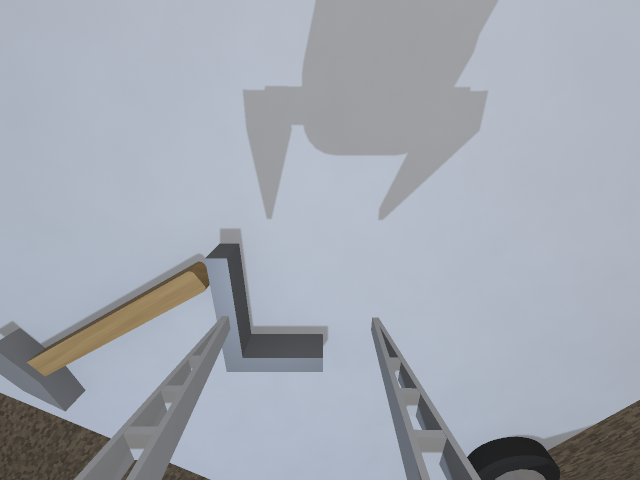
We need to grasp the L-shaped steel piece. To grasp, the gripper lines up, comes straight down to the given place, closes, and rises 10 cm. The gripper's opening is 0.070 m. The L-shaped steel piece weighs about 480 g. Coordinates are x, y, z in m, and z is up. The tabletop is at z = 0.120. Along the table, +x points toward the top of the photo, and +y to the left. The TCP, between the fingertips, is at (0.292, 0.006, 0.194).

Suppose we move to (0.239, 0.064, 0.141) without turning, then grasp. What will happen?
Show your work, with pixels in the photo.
Open fingertips: (187, 331) and (279, 332)
Their height above the table: 0.021 m
Way in: clear.
The fingers overlap it by 0.005 m from their tips.
Width at the pads: 0.014 m
Once gripped, the pads press on it head-on.
Weight: about 480 g
Center of mass: (253, 326), 0.015 m horizontally from the middle of where it's gripped
The pads can hold that.
Answer: It's held firmly, and lifts cleanly.
